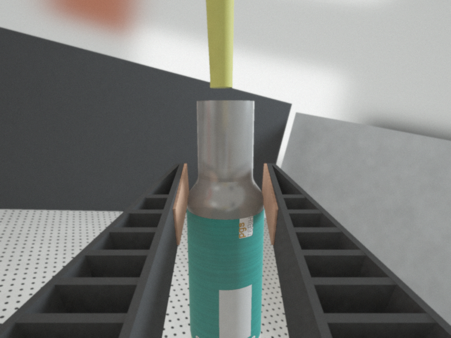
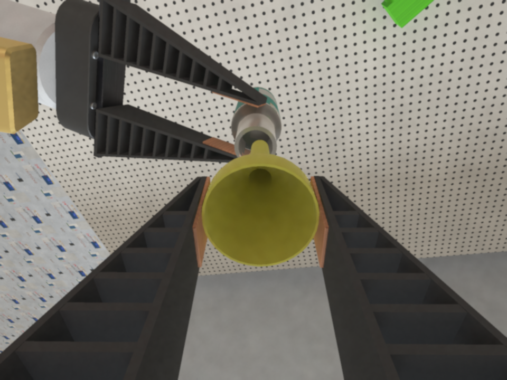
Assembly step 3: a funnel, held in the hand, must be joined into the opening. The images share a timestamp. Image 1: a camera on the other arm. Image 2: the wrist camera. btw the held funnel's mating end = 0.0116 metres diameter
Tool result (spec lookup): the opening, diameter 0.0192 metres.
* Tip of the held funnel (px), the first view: [221, 87]
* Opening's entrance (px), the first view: [225, 101]
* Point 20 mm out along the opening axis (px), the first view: [225, 49]
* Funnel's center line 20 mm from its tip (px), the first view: [220, 36]
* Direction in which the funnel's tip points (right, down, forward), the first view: [0.02, 0.98, 0.21]
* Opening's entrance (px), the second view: [255, 147]
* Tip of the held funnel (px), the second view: [259, 148]
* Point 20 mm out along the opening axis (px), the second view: [255, 159]
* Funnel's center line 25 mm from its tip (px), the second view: [260, 164]
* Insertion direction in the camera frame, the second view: [0.02, -0.43, 0.90]
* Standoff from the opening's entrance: 5.7 mm
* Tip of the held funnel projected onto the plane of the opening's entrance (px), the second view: [259, 145]
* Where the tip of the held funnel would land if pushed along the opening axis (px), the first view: [221, 101]
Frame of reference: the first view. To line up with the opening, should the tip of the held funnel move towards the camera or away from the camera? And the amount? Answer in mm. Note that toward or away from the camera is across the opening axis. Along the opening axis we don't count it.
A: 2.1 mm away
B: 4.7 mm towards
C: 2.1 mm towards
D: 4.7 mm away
C
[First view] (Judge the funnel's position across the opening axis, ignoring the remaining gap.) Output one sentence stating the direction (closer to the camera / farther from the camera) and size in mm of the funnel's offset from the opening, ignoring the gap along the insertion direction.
The funnel is 2.1 mm farther from the camera.
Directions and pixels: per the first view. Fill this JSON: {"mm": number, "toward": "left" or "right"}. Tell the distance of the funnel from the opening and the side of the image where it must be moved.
{"mm": 1.6, "toward": "right"}
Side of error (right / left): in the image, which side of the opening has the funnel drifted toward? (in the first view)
Left
